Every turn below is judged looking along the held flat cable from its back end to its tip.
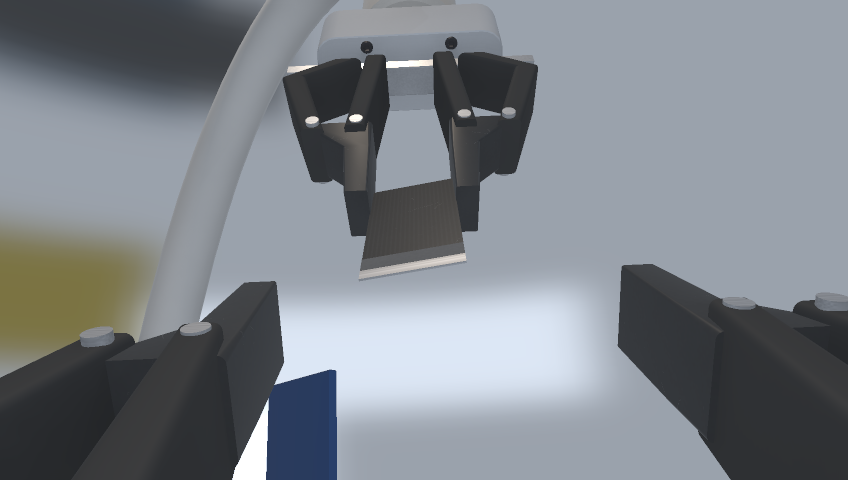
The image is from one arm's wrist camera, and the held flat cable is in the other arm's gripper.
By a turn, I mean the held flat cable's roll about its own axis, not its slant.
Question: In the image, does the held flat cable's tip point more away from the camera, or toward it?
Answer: Toward

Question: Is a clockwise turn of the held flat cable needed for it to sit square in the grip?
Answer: No
